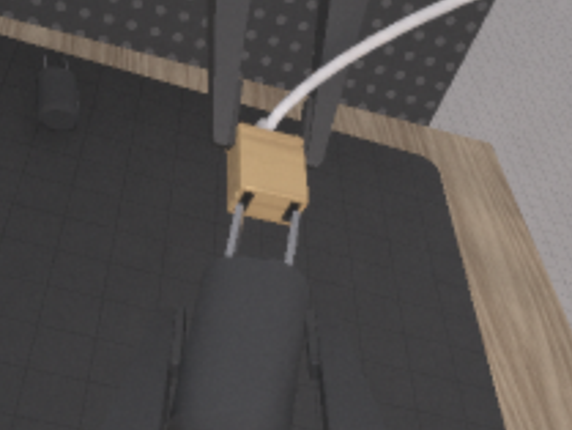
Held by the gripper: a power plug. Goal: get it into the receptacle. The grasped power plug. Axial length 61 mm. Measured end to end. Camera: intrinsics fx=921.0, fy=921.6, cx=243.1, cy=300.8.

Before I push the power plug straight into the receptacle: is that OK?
No. Swing the power plug's back end 9° right and 4° to the far side, pivoting on its tip. Twist it 20° clockwise, as seen from its back end. Shift the power plug 21 mm to the far side. Then slide it straight in.

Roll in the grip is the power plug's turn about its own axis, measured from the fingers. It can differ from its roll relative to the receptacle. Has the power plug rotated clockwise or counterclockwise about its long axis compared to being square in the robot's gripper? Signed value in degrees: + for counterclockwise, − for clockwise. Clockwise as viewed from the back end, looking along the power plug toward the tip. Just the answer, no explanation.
0
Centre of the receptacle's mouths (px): (267, 207)
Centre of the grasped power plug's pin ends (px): (267, 216)
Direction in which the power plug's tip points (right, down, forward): [0.14, -0.77, 0.62]
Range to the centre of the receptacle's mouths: 23.7 cm
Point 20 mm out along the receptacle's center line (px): (271, 269)
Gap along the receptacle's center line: 21 mm
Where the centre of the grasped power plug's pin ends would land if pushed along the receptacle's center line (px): (264, 147)
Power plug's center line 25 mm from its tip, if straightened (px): (272, 308)
